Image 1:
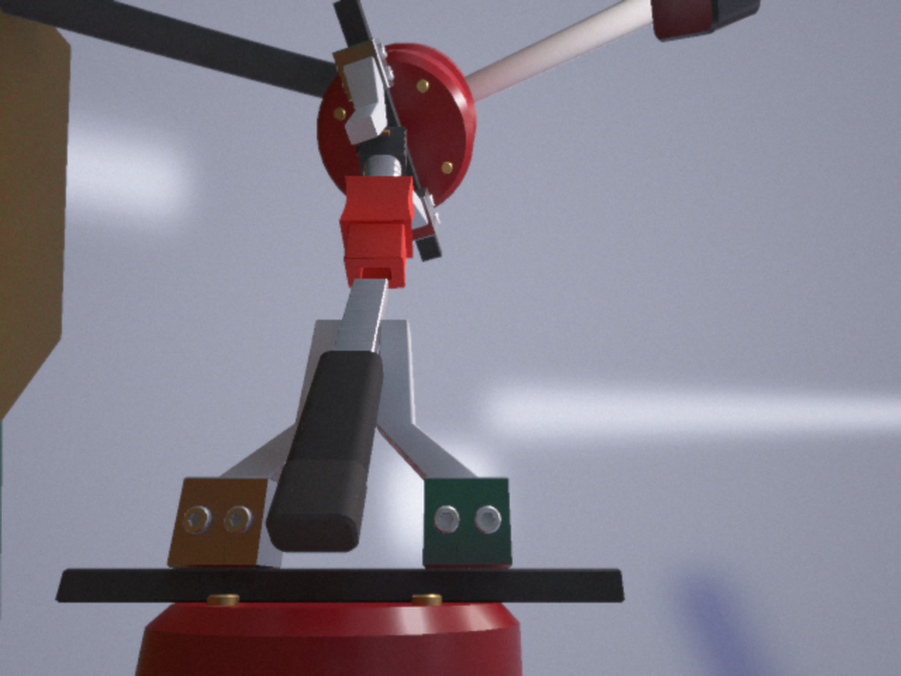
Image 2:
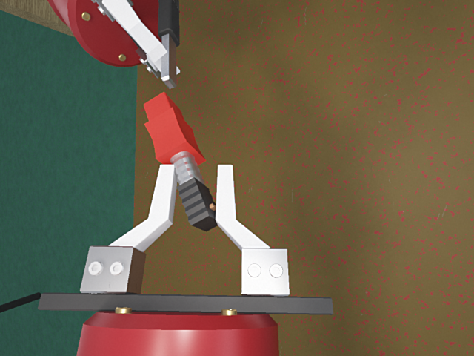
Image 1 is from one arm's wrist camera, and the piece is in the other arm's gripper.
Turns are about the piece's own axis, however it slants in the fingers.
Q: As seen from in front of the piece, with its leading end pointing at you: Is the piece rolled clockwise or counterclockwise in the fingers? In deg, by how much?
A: 19° clockwise
